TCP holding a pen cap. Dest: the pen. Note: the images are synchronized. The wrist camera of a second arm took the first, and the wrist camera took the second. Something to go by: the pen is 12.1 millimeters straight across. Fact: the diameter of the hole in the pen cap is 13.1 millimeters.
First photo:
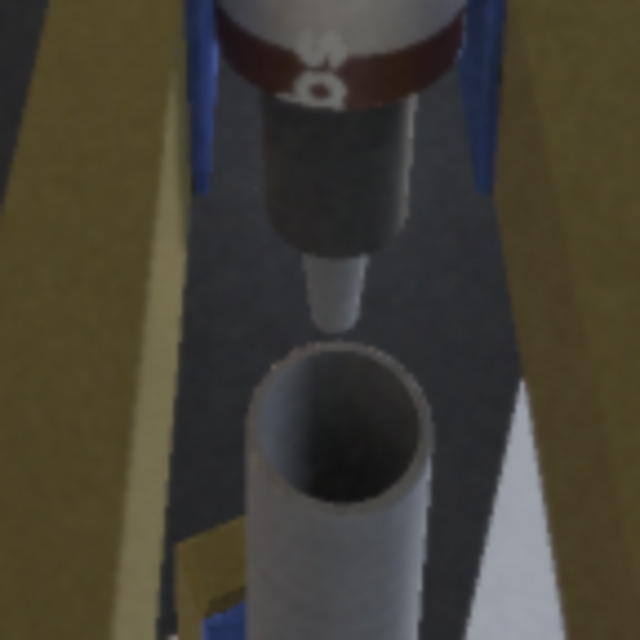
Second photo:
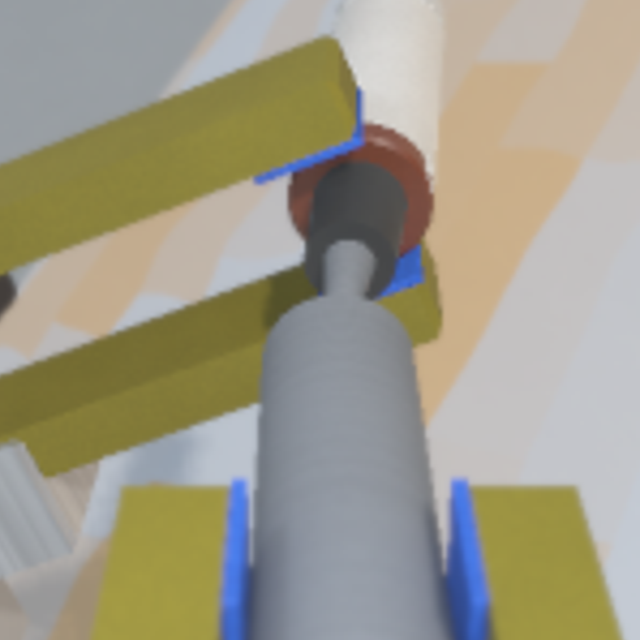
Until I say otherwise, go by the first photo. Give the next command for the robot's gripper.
Swing the pen cap's tail end 7° towards the camera, pivoting on its leading end. Shift the pen cap 1 mm left and 1 mm towards the camera. Then guide it straight on.
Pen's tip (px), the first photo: (334, 313)
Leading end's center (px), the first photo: (340, 423)
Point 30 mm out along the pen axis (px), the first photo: (329, 594)
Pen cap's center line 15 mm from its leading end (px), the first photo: (335, 539)
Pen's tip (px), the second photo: (341, 308)
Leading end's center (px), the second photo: (338, 361)
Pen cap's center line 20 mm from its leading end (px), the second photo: (343, 476)
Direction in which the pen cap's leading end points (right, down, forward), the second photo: [-0.01, -0.37, 0.93]
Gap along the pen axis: 12 mm
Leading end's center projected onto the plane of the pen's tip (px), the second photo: (348, 300)
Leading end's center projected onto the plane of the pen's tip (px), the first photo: (342, 303)
